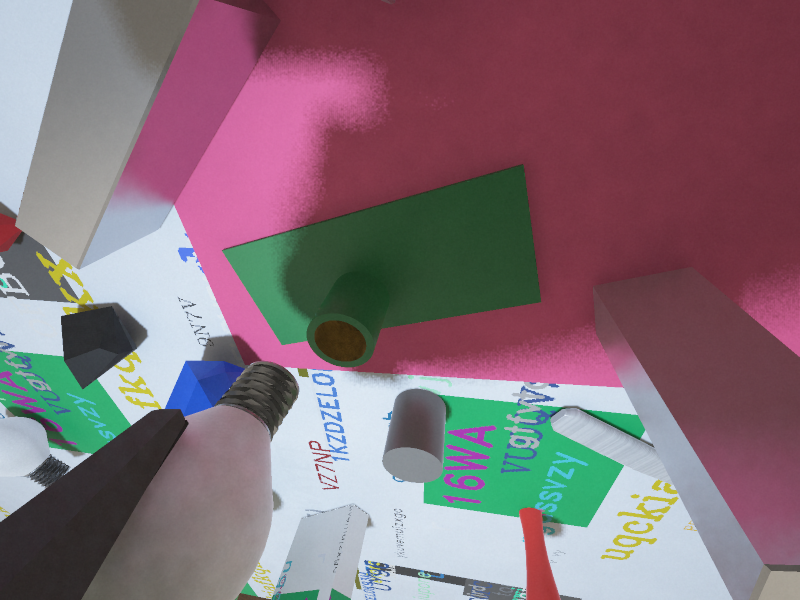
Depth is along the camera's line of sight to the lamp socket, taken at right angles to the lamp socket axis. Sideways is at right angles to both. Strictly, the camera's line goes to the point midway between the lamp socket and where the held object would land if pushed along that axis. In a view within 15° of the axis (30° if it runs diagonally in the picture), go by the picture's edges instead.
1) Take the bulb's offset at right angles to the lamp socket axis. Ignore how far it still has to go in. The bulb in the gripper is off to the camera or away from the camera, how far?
Away from the camera, 6.9 mm.

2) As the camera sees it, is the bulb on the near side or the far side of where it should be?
the far side

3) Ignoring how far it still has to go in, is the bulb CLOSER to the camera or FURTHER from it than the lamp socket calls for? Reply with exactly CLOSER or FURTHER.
FURTHER

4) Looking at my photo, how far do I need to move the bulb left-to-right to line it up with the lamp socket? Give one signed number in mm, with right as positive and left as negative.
+12.0 mm

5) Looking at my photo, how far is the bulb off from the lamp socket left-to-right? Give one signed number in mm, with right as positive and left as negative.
-12.0 mm

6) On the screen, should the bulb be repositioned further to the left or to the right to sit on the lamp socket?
It should be repositioned further to the right.

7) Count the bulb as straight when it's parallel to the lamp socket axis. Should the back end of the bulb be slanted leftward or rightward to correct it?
It should be slanted rightward.

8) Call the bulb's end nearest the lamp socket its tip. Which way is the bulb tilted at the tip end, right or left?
Right

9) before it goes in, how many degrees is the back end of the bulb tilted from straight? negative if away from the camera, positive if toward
+2°

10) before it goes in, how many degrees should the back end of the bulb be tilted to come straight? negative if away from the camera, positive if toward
-2°
